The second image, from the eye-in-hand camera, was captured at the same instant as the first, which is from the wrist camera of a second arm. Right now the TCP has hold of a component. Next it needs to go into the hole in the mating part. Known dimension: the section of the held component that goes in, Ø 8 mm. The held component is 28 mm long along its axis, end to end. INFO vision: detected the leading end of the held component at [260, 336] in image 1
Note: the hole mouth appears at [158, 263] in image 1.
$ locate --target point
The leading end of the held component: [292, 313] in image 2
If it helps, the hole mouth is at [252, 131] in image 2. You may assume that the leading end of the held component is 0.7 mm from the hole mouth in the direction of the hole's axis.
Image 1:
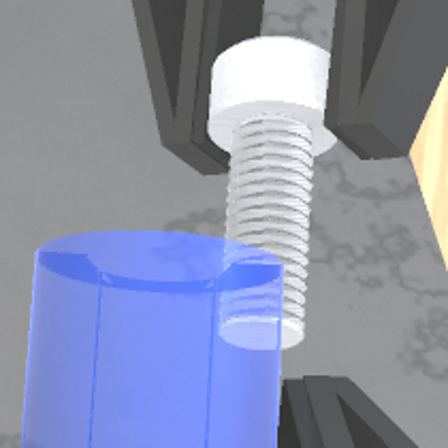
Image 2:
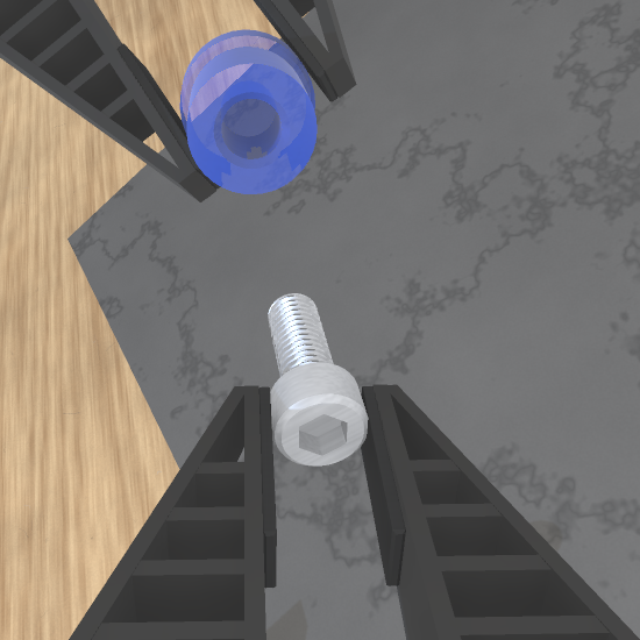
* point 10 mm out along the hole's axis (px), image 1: [166, 135]
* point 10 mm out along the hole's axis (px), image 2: [255, 149]
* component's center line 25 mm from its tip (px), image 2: [318, 418]
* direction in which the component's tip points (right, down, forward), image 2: [-0.11, -0.58, 0.81]
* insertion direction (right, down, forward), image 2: [-0.05, -0.45, 0.89]
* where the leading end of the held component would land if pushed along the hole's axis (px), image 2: [291, 311]
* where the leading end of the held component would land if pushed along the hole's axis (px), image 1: [260, 344]
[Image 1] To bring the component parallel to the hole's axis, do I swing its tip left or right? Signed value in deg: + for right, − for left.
1
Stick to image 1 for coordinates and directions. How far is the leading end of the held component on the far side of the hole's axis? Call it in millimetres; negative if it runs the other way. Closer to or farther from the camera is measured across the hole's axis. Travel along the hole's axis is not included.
27.5
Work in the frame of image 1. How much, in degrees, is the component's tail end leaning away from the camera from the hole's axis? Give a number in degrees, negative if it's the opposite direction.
9
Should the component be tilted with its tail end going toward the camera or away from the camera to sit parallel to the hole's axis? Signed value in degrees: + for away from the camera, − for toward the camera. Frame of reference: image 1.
-9
